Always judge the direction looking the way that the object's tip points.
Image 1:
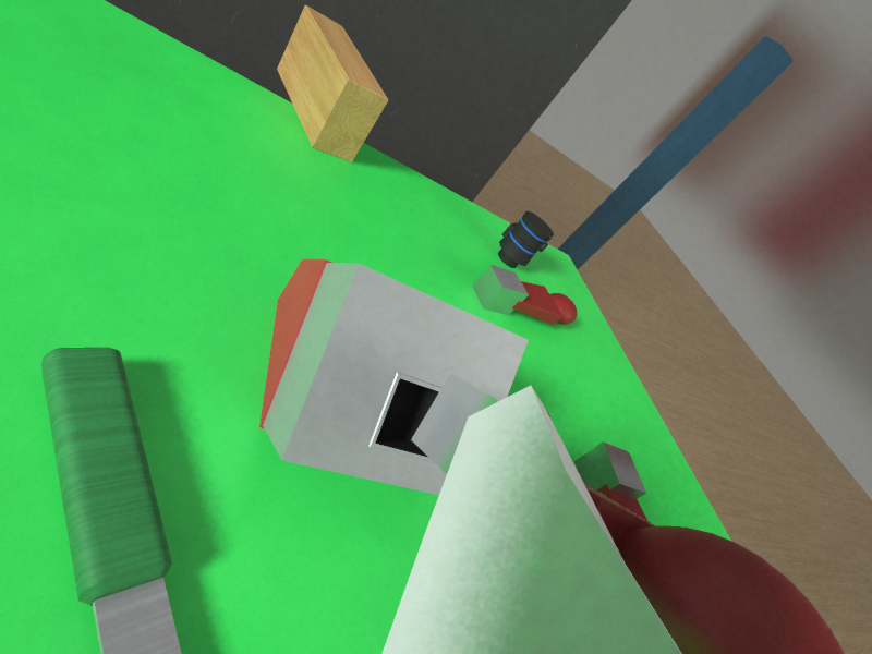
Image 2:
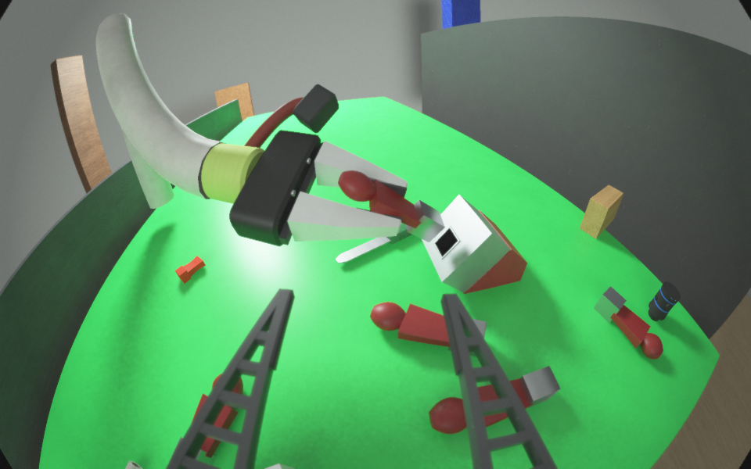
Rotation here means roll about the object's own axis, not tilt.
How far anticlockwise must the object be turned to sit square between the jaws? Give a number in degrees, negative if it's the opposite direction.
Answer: -22

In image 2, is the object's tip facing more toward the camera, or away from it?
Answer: Away

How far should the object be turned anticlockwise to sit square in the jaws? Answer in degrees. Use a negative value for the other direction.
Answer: -22
